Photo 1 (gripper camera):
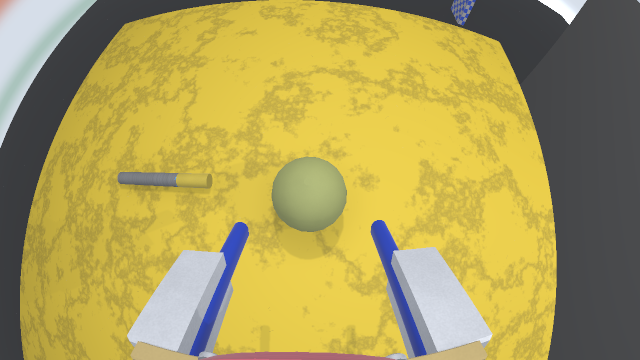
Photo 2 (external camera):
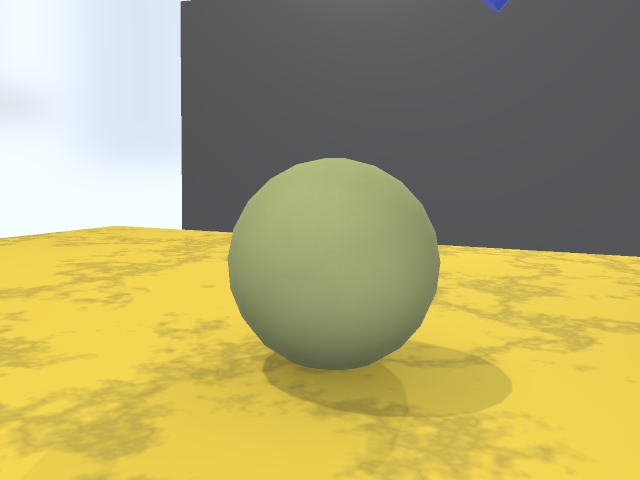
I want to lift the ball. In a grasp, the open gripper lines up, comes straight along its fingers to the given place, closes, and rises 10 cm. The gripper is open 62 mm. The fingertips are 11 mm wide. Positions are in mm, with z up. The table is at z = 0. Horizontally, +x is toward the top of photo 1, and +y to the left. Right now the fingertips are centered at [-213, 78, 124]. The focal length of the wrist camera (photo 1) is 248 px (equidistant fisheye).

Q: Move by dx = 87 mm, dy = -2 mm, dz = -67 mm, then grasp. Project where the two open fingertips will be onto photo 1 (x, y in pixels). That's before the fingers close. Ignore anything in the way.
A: [279, 142] and [350, 141]

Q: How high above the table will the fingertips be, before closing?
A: 58 mm

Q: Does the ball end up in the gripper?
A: No.

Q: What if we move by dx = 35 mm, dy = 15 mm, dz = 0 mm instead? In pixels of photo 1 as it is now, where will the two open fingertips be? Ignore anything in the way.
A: [229, 166] and [340, 164]

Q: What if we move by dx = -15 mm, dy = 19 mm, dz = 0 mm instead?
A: [213, 256] and [334, 258]
